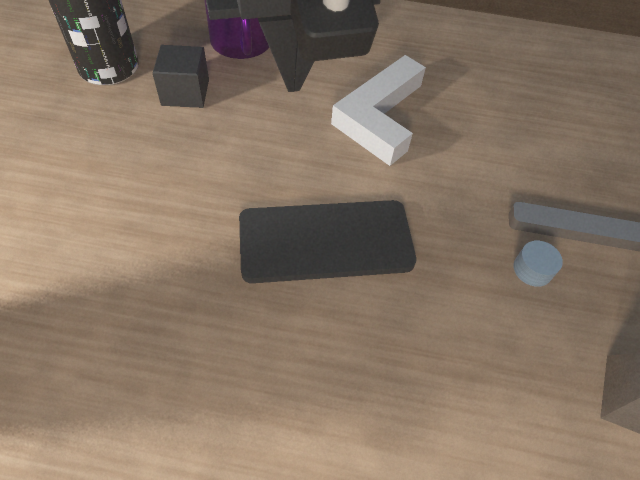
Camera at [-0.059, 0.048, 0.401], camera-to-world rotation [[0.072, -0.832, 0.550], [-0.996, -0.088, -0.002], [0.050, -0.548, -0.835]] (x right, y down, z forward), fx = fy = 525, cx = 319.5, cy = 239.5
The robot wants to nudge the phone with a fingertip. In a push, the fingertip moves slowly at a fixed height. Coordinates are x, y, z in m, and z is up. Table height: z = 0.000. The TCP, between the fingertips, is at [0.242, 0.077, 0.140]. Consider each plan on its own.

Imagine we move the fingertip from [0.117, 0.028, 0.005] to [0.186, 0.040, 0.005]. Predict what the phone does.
It slides along with almost no turn.

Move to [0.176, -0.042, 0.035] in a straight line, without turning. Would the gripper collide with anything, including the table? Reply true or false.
false

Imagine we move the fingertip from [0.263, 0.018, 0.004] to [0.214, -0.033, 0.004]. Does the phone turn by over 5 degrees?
Yes

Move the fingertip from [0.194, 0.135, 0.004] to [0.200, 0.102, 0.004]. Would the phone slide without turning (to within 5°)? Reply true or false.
true

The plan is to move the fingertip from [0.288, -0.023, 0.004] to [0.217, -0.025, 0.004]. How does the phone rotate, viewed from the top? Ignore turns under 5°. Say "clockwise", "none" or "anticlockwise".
clockwise

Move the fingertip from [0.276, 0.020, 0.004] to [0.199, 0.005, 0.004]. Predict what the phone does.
It slides, and turns clockwise by about 30° (seen from above).
